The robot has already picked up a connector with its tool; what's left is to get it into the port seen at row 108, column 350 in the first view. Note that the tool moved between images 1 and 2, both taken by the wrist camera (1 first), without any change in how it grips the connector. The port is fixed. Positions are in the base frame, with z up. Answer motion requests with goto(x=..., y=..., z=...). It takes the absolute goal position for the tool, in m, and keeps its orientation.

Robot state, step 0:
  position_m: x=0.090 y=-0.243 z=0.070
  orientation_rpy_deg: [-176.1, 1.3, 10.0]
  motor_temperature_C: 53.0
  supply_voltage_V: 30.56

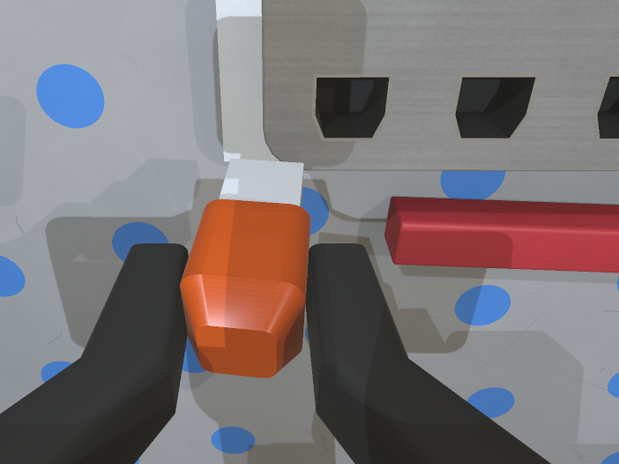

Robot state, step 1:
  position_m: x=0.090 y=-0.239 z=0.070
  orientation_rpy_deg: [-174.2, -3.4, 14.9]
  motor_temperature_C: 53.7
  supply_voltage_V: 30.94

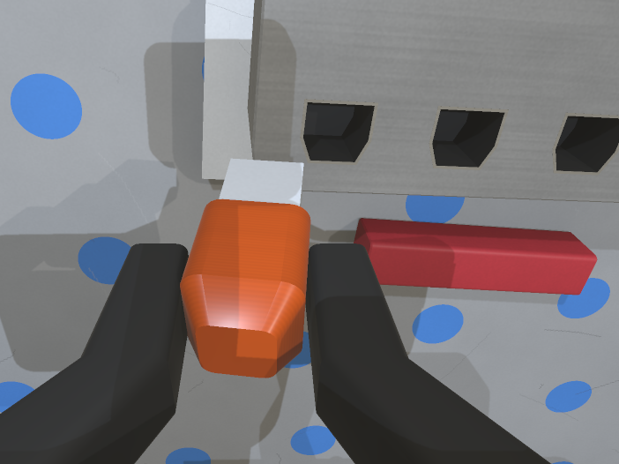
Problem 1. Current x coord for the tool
0.090 m
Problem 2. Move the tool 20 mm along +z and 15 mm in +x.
goto(x=0.105, y=-0.239, z=0.090)
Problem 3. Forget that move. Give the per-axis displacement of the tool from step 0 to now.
x=0.000 y=0.004 z=0.000
